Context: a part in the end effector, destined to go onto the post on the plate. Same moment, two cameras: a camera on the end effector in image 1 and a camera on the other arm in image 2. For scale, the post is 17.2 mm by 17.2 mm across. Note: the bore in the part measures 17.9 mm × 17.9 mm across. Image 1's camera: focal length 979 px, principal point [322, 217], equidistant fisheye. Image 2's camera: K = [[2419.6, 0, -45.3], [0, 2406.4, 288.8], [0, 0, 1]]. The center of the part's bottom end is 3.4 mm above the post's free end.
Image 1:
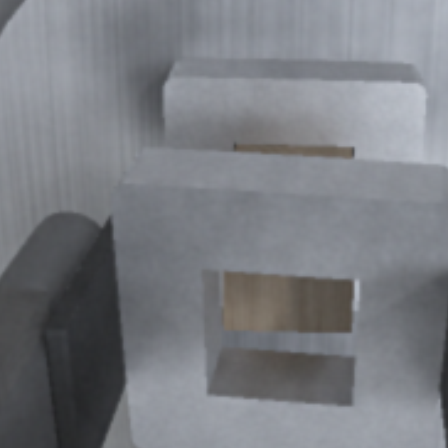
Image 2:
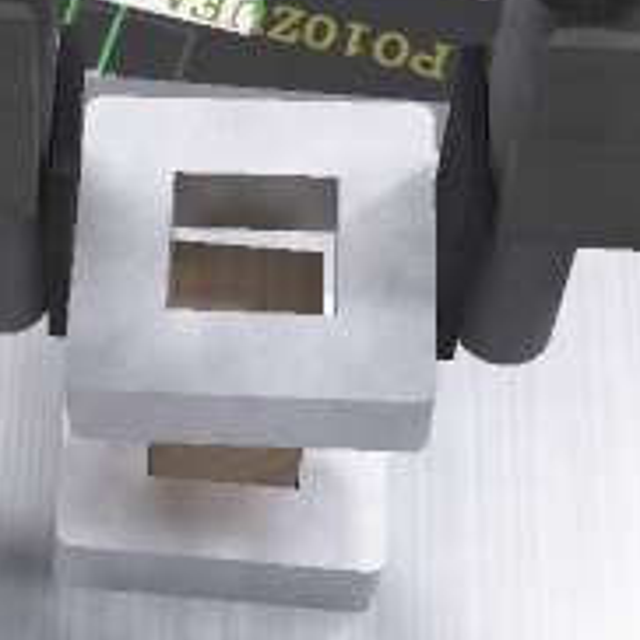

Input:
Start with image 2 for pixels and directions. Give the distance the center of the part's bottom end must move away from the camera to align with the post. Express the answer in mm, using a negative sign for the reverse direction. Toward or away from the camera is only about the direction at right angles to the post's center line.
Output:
+0.7
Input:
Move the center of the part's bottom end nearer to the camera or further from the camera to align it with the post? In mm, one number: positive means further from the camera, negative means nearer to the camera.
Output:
+0.7
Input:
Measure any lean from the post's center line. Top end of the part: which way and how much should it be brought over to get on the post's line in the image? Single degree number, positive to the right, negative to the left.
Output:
4.9°
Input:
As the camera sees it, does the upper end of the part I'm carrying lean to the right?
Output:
No
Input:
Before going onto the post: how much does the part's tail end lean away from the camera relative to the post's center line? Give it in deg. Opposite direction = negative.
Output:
-2.1
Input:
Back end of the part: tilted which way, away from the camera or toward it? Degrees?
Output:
Toward the camera, 2.1°
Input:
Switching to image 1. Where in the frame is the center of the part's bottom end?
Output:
[290, 293]
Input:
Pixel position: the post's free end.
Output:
[288, 275]
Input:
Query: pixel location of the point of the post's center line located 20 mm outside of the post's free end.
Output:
[284, 360]
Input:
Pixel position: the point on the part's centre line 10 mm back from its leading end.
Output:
[280, 336]
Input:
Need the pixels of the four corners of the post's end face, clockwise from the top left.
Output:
[221, 214], [358, 217], [352, 333], [223, 330]
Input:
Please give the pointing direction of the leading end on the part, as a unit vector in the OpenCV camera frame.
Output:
[0.08, -0.44, 0.89]
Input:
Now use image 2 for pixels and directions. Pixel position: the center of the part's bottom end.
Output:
[252, 296]
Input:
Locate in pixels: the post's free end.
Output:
[246, 307]
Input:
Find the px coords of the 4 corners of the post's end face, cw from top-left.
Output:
[173, 239], [324, 251], [322, 378], [165, 365]
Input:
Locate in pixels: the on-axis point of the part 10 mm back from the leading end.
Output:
[253, 246]
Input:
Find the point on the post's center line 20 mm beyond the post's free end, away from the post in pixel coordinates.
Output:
[266, 203]
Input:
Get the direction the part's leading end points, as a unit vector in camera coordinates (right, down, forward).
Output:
[0.09, 0.54, 0.84]
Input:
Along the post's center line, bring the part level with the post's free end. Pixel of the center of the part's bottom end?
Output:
[248, 313]
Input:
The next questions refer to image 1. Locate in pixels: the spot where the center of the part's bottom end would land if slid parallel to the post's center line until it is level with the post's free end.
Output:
[290, 280]
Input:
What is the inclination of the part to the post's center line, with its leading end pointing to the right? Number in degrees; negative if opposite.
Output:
+5.1
